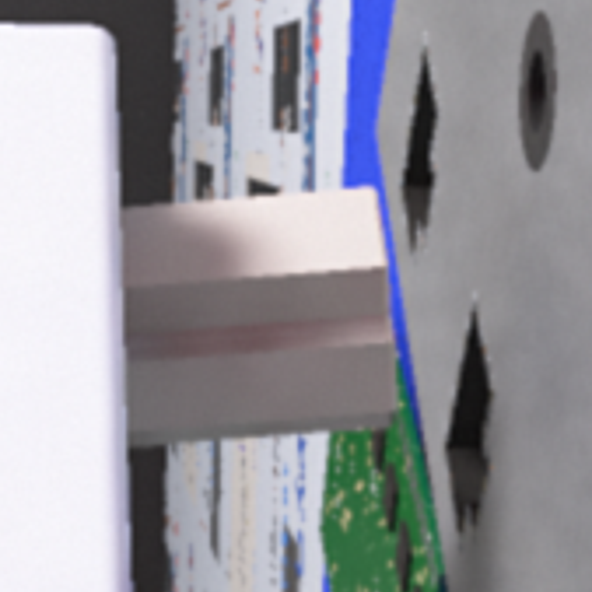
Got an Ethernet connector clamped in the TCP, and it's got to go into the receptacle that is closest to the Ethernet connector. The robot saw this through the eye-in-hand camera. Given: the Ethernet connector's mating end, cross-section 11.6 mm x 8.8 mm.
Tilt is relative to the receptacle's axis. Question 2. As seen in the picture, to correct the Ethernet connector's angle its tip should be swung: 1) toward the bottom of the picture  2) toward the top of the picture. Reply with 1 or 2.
1
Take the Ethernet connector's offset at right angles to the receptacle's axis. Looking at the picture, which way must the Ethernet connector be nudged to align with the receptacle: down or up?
Down
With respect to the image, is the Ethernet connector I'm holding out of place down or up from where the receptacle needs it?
up
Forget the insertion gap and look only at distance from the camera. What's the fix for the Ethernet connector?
Move it away from the camera.
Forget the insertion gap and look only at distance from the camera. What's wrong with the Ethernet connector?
Too close to the camera.
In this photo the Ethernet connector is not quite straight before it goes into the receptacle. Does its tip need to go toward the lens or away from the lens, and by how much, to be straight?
Away from the lens, 6°
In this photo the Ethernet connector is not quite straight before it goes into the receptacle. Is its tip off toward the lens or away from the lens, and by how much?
Toward the lens, 6°
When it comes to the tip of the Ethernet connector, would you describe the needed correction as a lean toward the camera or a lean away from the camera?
Away
